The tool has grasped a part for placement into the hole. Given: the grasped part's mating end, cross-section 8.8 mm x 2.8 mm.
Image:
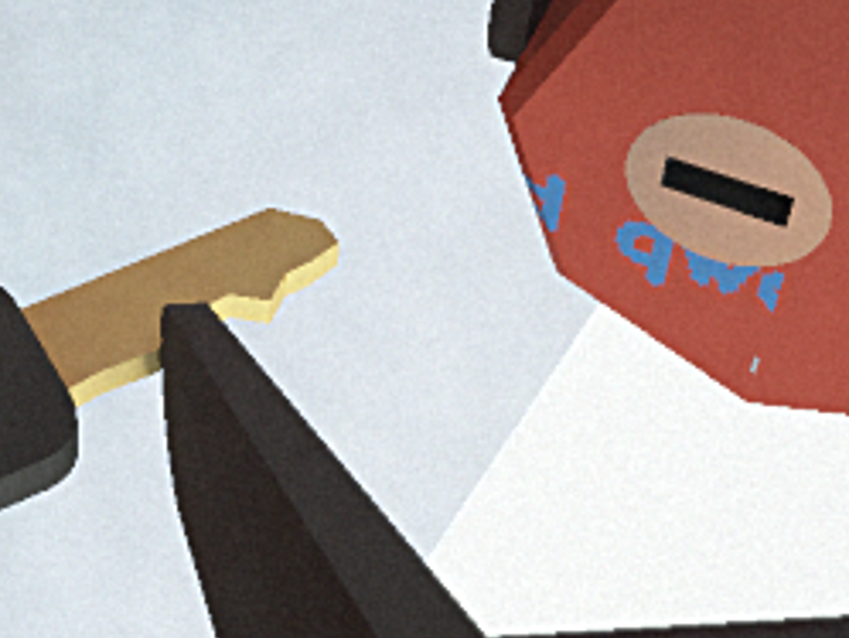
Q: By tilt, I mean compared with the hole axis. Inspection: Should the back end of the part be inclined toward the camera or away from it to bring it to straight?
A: The back end should be inclined 10° toward the camera.

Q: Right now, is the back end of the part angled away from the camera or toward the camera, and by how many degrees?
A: Away from the camera, 10 degrees

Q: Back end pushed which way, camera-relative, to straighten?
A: Toward the camera.

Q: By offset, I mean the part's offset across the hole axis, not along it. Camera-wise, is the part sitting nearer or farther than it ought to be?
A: farther

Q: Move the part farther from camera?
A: No

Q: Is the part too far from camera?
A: Yes

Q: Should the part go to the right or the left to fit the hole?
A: It should go to the right.

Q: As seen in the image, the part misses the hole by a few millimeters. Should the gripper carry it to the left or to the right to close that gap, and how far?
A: To the right, 25 mm

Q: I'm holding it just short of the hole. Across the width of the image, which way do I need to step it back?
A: To the right.

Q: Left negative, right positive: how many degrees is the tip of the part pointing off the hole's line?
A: 34°

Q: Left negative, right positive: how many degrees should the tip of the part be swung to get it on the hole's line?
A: -34°

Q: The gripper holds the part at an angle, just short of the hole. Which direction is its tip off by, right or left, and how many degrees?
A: Right, 34 degrees
